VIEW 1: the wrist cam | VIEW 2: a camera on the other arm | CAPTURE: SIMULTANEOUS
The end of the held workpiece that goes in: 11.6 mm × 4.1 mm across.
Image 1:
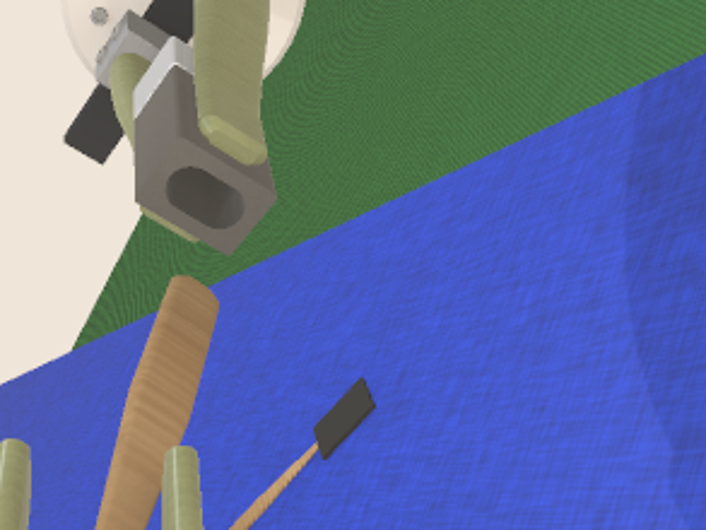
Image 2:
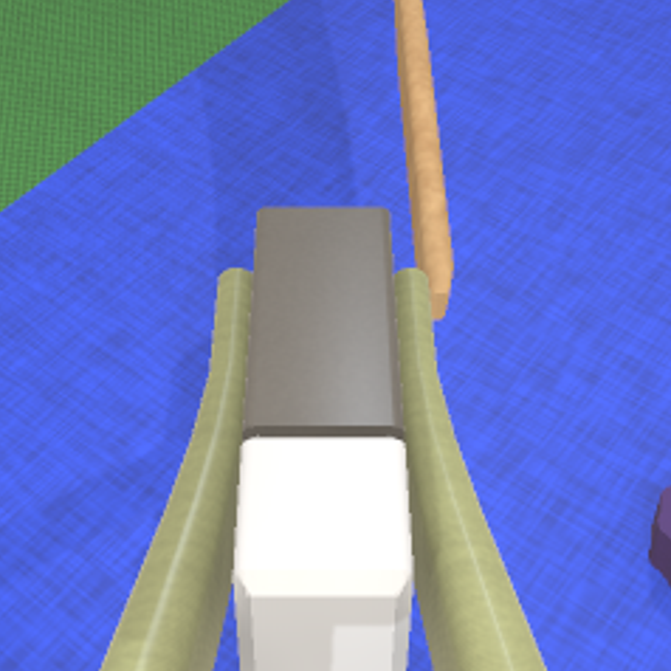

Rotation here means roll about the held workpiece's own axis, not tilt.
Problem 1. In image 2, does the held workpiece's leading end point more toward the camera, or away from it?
toward

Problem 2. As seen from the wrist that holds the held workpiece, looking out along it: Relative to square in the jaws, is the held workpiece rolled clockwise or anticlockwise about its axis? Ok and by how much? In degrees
clockwise, 29°

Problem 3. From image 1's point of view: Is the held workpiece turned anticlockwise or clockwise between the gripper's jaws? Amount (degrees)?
clockwise, 29°

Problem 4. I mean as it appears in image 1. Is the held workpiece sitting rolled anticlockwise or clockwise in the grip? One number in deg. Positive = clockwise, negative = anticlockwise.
+29

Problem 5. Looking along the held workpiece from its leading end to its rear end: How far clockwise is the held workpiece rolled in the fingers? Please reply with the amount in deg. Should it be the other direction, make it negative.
-29
